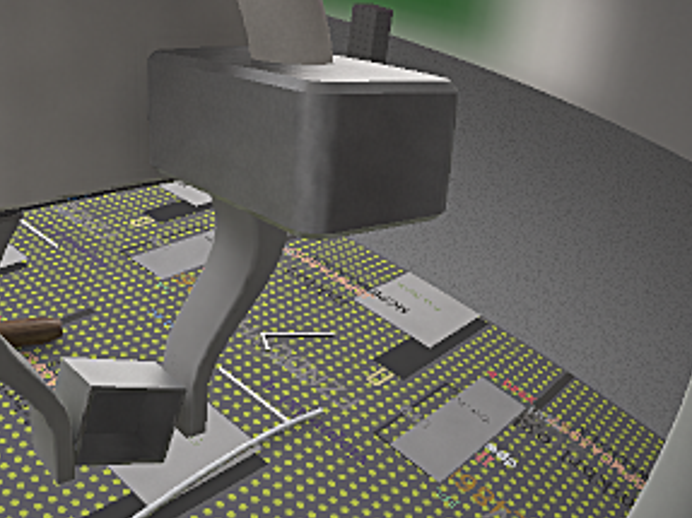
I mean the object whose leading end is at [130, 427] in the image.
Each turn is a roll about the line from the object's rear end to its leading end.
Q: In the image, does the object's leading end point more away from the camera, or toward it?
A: Toward
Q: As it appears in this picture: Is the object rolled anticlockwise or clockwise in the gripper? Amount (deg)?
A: Clockwise, 19 degrees
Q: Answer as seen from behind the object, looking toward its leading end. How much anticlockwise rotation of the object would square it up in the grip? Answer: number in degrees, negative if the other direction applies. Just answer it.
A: -19
